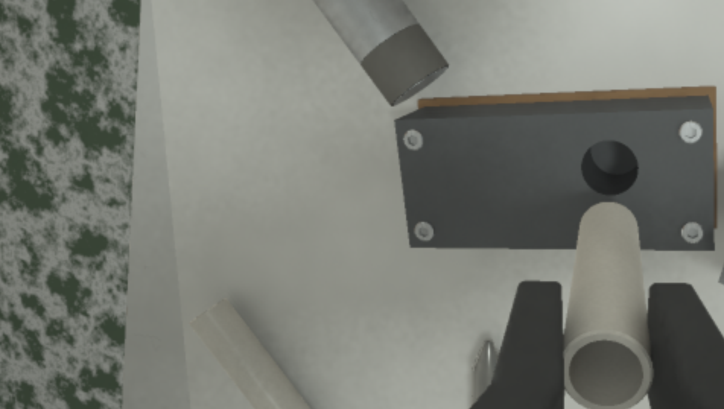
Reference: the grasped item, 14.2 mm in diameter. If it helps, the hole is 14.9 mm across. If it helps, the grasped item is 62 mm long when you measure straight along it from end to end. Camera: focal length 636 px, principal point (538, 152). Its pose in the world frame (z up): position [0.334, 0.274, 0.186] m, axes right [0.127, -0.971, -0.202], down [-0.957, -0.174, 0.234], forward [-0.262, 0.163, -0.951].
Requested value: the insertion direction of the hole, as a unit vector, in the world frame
[0.00, 0.00, -1.00]
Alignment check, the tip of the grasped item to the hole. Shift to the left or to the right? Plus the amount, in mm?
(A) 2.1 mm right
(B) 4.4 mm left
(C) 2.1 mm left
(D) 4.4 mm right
B
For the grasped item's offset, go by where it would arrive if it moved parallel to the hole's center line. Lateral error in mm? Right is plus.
4.4 mm
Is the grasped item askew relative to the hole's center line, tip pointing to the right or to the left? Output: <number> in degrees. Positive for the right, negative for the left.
-4.9
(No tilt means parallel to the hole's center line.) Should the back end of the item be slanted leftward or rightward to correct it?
It should be slanted leftward.
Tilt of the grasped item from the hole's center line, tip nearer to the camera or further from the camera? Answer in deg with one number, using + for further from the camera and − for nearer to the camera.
1.5
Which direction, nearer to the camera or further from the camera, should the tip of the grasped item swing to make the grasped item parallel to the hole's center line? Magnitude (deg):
nearer, 1.5°
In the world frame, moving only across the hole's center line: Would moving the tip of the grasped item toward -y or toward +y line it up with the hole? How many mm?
+y, 2.9 mm
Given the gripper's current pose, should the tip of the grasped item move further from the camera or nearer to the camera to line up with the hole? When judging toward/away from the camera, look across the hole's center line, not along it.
nearer
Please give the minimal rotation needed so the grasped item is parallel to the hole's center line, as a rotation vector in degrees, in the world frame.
[-5, -1, 0]
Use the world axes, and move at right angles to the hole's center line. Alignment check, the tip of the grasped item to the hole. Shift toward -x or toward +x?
+x
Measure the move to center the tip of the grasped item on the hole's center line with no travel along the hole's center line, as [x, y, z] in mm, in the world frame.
[11.8, 2.9, 0.0]
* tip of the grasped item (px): (608, 229)
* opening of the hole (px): (609, 168)
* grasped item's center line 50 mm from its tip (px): (606, 333)
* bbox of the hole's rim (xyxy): [581, 140, 638, 195]
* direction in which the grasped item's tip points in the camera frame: [0.11, -0.23, 0.97]
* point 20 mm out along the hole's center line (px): (601, 190)
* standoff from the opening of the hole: 12.9 mm
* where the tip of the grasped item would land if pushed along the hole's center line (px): (613, 212)
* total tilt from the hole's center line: 5.1°
